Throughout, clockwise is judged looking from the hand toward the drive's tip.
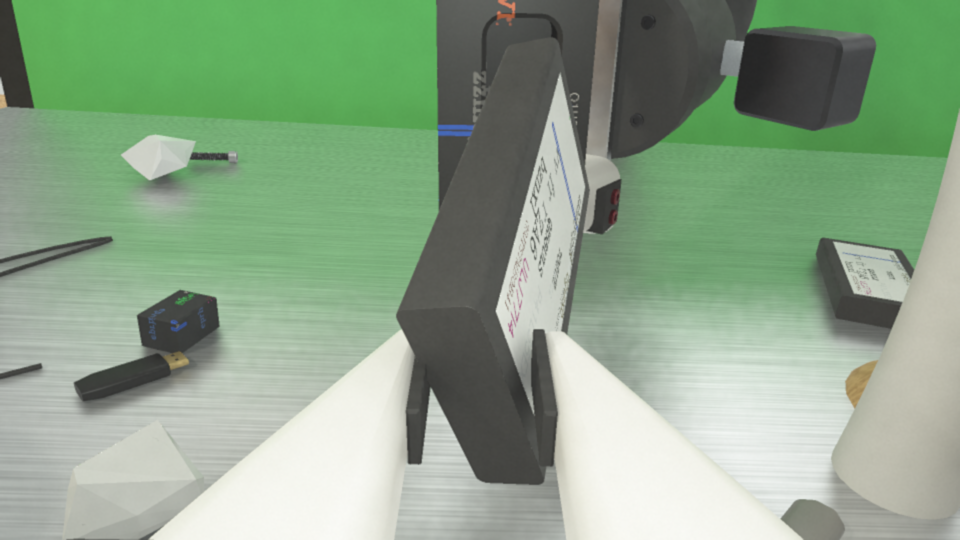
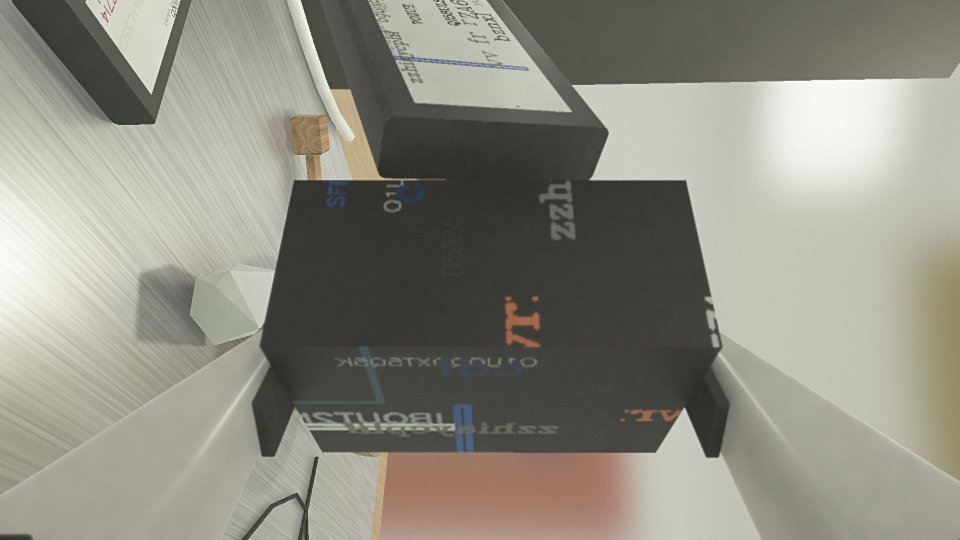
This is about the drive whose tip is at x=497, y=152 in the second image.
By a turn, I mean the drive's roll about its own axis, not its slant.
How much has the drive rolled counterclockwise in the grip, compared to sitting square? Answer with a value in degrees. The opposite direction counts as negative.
17
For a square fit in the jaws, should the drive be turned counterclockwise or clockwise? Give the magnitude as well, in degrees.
Clockwise, 17 deg
